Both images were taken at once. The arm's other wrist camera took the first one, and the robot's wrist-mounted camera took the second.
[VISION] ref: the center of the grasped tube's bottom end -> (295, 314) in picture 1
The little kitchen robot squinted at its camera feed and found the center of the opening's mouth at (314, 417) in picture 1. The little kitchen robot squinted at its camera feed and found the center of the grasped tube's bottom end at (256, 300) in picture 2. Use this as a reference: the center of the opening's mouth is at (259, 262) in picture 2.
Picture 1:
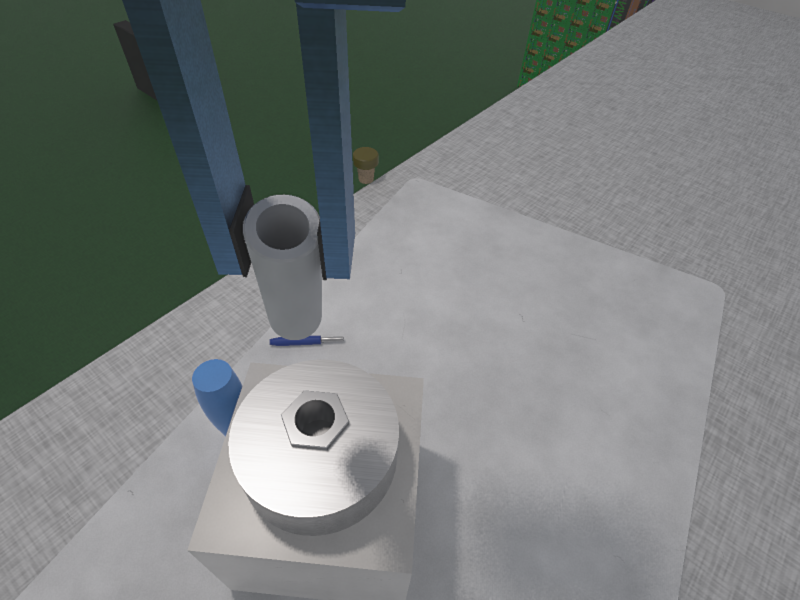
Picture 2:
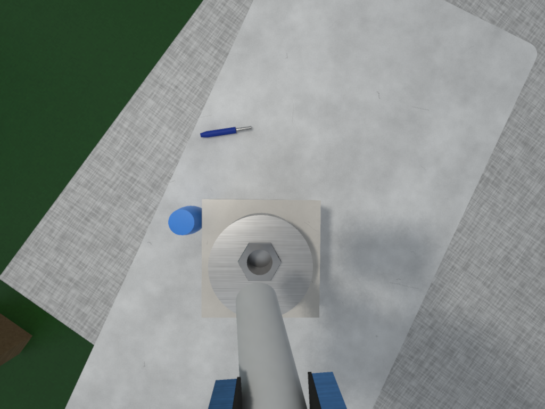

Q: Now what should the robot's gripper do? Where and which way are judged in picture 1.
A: Tilt the grasped tube's back end 19.6 deg away from the camera, pivoting on its tip. Shift the grasped tube 1.3 mm toward the camera. Then slide it straight in.
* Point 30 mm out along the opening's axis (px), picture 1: (307, 382)
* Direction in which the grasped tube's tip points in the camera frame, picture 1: [-0.14, 0.37, 0.92]
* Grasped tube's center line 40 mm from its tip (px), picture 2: (270, 390)
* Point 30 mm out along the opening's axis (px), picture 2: (258, 274)
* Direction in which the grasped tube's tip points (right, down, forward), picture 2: [-0.16, -0.32, 0.93]
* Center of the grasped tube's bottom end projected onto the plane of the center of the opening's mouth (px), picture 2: (259, 260)
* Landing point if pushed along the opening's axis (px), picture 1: (315, 414)
